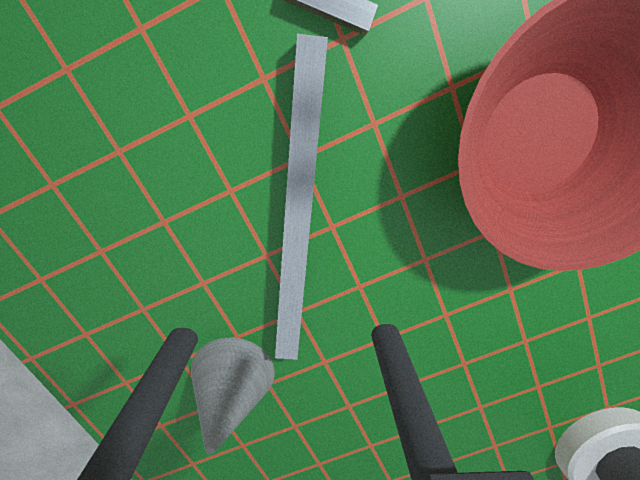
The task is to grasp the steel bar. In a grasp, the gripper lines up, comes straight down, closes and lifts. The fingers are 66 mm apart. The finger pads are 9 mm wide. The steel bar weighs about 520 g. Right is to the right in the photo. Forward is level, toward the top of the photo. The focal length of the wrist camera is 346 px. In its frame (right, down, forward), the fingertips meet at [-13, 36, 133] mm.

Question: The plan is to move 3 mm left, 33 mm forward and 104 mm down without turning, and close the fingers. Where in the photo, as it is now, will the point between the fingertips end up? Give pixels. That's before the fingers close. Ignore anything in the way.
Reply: [289, 192]

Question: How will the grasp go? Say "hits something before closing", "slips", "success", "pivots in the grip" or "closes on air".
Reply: success

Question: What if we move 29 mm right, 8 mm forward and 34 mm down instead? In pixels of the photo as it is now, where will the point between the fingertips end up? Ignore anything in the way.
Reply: [350, 275]

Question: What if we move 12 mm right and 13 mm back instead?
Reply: [315, 360]
